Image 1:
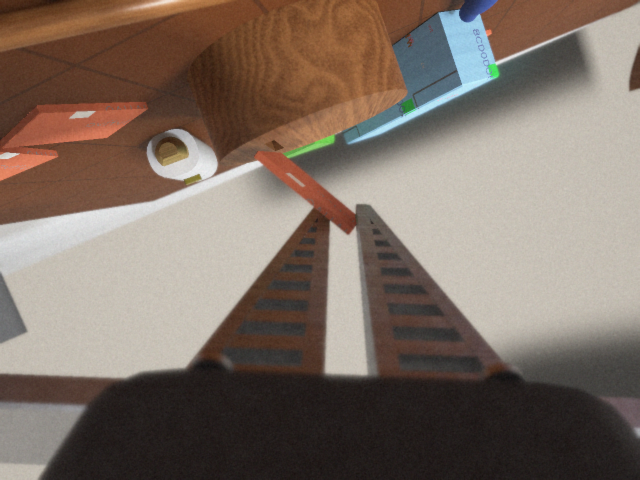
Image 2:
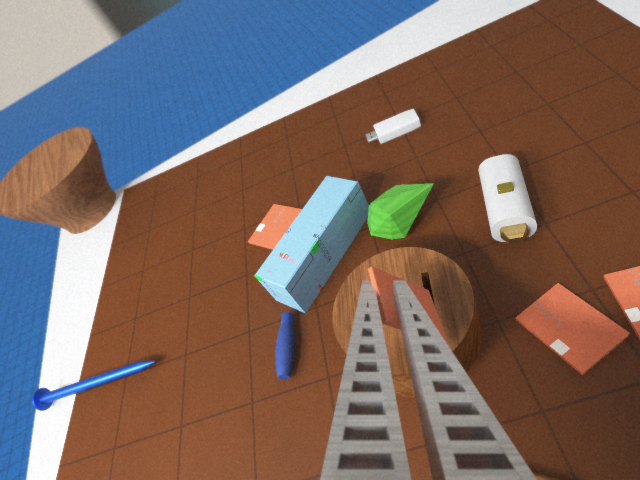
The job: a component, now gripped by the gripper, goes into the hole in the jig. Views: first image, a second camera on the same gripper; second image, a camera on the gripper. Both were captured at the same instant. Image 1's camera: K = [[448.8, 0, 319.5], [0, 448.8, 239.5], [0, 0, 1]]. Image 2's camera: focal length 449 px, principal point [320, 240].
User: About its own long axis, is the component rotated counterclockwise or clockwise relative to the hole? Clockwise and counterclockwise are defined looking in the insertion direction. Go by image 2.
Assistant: counterclockwise
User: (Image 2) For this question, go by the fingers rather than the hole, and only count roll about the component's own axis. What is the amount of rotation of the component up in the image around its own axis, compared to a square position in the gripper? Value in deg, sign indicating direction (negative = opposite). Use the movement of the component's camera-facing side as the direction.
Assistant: 13
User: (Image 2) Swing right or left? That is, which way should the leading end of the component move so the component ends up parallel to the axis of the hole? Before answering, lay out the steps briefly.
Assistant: Leading end at [436, 316]
30 mm back along its center line: [380, 295]
If it were straight, that would be at [419, 274]
The difference has a component of 44.0 px left
At about 2.9 px/mm, that's 44.0 / 2.9 = 15.2 mm
Its rear end leans asin(15.2 / 30) = 30° that way, so its leading end points right
Final answer: left
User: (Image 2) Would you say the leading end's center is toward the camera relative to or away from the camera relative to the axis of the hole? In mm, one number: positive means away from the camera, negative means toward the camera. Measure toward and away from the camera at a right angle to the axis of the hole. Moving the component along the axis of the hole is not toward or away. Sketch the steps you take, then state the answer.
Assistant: Image 2: leading end at [436, 316], hole at [429, 297]
Image 1: leading end at [268, 154], hole at [274, 146]
Let g be the gap along the axis, d the offset away from image 2's camera, and s the offset to the right in image 2
s ≈ -0.2 mm
In image 2 it looks -7.7 mm out along the axis: 0.53 g + 0.85 d = -7.7
In image 1 it looks 1.5 mm out along the axis: 0.99 g + 0.12 d + 0.03 s = 1.5
Solving: g = 2.8 mm, d = -10.8 mm
Final answer: -10.8
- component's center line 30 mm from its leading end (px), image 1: [349, 221]
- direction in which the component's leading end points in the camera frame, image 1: [-0.77, -0.64, 0.02]
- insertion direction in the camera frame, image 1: [-0.35, -0.93, -0.10]
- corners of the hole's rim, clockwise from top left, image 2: [420, 273], [428, 271], [438, 323], [430, 325]
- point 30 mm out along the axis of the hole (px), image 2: [412, 255]
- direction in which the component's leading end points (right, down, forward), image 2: [0.79, 0.34, 0.51]
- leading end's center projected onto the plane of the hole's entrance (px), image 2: [437, 319]
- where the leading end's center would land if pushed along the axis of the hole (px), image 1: [264, 144]
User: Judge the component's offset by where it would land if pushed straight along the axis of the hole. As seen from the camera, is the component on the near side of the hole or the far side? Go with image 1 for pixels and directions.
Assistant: near
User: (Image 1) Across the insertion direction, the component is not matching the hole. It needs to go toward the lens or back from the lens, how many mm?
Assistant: Back from the lens, 10.7 mm.
